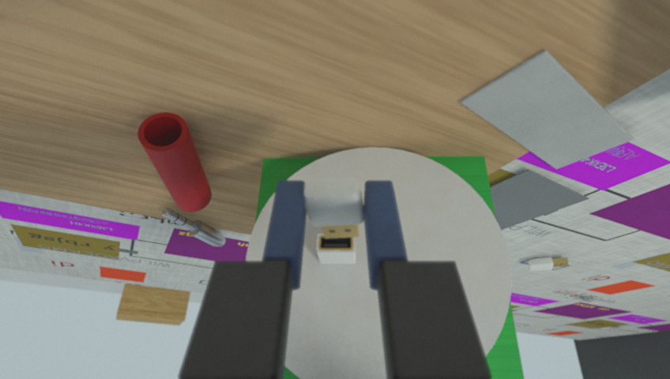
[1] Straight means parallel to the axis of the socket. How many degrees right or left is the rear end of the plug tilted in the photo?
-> 3.6° left.
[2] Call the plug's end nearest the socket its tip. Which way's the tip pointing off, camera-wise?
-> Toward the camera.
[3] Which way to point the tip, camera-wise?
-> Away from the camera.
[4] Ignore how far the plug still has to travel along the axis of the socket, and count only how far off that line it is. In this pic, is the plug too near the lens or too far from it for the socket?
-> Too near
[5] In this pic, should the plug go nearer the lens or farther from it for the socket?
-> Farther
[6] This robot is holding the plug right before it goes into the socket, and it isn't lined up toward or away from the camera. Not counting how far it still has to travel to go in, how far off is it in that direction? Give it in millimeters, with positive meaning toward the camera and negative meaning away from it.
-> +4.0 mm
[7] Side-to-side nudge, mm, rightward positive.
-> -2.8 mm
